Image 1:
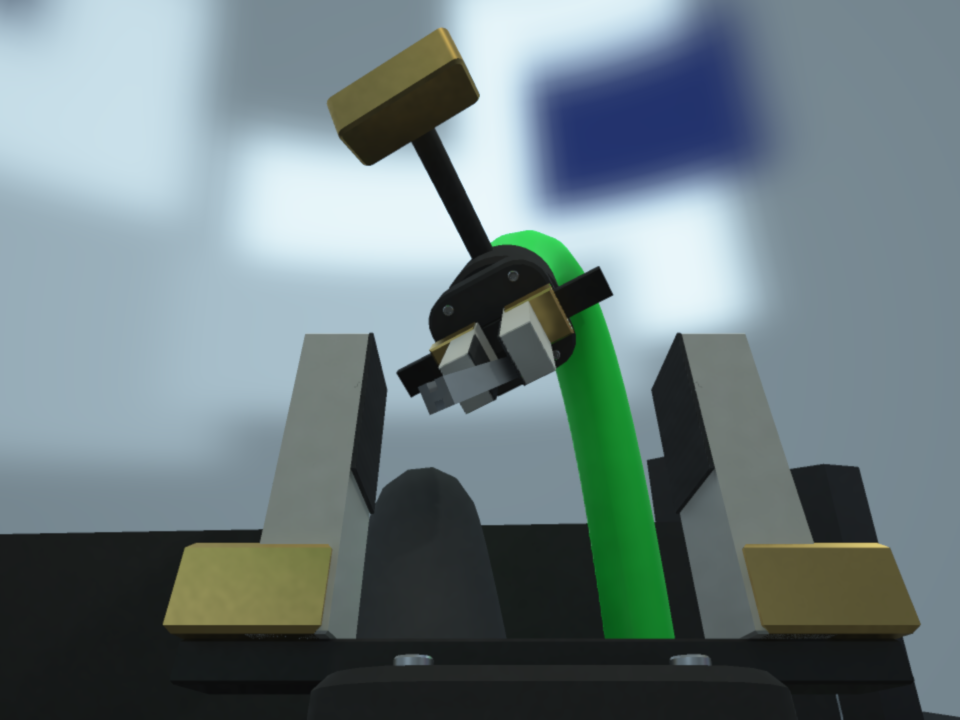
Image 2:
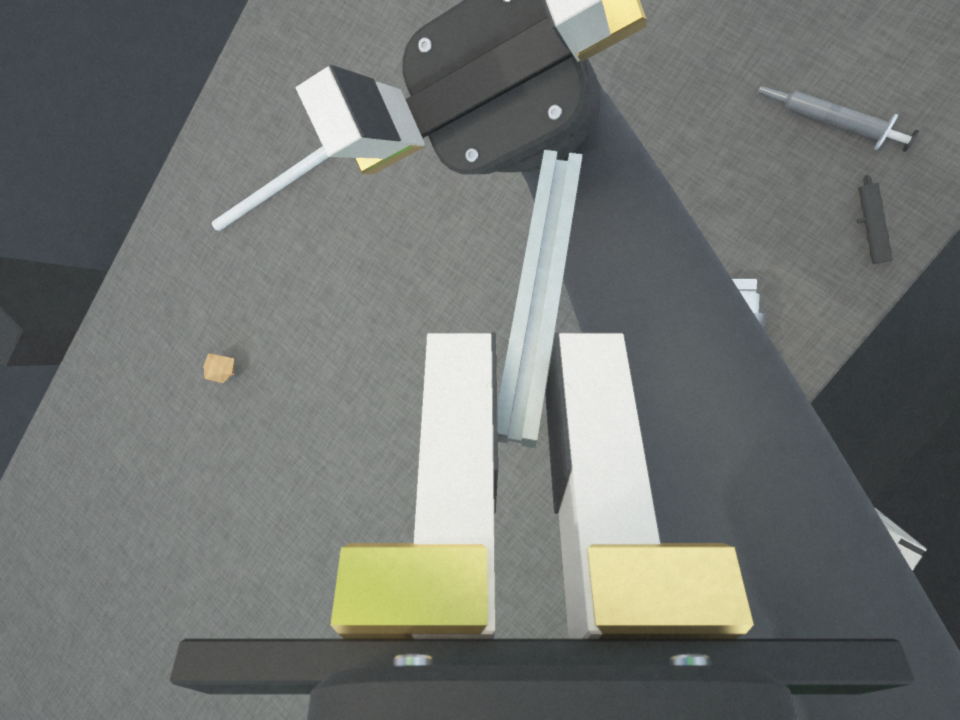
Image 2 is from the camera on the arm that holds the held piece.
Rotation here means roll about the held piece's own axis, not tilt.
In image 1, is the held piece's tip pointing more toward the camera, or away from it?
Toward
